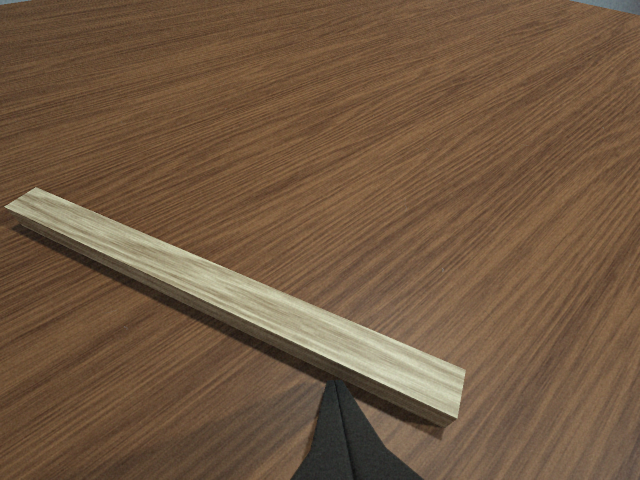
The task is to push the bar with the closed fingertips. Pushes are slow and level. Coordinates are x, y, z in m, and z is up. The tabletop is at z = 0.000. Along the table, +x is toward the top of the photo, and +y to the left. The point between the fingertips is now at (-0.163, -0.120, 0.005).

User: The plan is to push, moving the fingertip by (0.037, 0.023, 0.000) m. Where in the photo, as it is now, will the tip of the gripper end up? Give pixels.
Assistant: (288, 314)

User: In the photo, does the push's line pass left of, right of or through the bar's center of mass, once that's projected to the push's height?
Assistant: Right of it

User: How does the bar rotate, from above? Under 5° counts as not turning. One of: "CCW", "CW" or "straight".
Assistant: CCW
